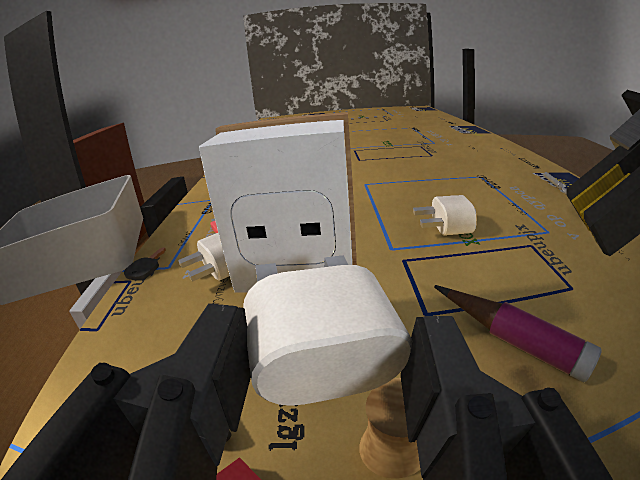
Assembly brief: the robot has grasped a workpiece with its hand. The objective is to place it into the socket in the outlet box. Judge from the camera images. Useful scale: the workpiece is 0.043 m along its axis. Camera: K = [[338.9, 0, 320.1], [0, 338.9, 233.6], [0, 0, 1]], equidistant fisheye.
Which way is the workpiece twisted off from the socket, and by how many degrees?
Clockwise, 7°
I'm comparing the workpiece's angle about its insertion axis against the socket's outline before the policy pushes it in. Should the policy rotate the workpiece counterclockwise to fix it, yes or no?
Yes.
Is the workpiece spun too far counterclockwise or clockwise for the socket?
Clockwise
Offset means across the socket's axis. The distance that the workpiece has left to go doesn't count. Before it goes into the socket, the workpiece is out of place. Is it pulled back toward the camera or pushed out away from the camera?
Pulled back
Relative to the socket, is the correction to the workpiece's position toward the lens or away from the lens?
Away from the lens
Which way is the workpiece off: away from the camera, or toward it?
toward
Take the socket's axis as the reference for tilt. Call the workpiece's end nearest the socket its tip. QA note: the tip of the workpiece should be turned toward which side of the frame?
Right
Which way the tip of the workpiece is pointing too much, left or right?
It points too much to the left.
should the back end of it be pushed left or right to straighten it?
left
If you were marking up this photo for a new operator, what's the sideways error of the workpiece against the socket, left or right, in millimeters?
Right, 8.9 mm
